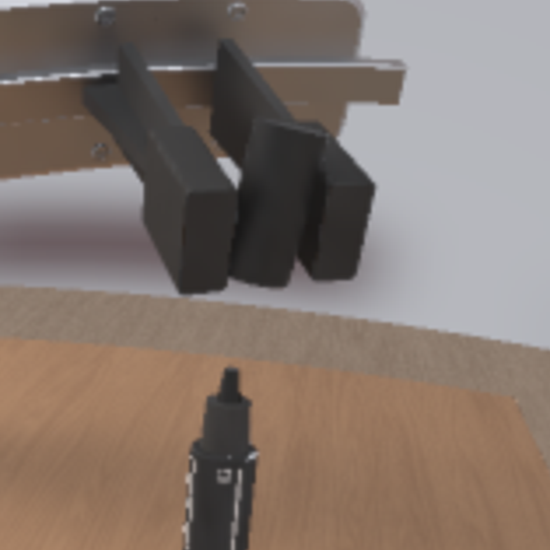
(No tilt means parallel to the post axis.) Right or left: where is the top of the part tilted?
right
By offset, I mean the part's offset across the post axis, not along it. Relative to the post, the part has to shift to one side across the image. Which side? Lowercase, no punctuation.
left
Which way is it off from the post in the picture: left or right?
Right
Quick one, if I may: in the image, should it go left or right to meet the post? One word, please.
left
